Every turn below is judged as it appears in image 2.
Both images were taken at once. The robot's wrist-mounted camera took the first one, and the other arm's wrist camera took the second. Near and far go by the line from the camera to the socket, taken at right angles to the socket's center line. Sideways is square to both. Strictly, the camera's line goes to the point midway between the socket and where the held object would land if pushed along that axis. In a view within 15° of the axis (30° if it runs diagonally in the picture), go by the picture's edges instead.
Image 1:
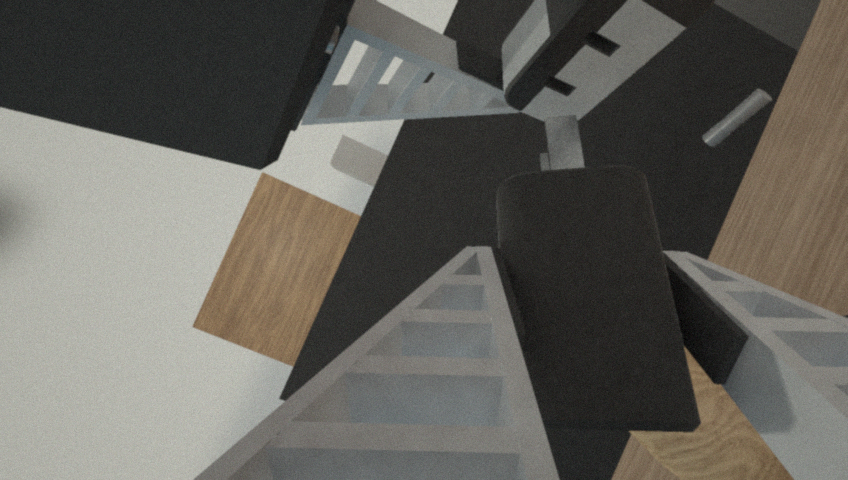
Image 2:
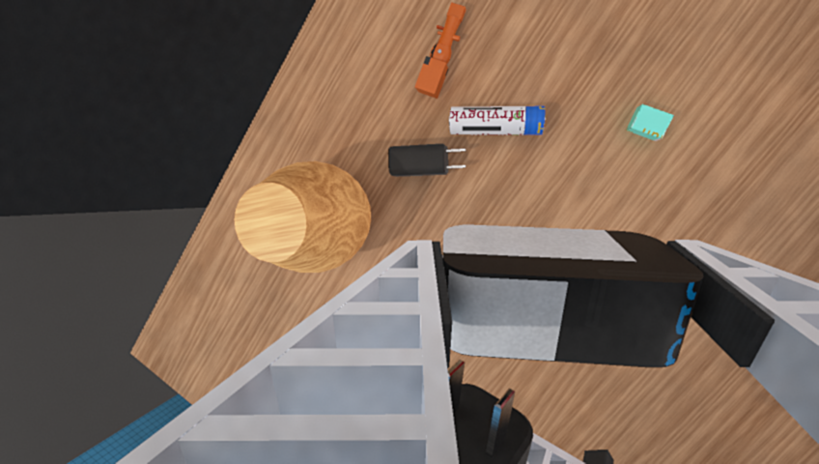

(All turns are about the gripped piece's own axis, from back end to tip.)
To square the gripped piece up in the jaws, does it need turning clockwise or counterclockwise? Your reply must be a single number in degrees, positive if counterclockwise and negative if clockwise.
+10
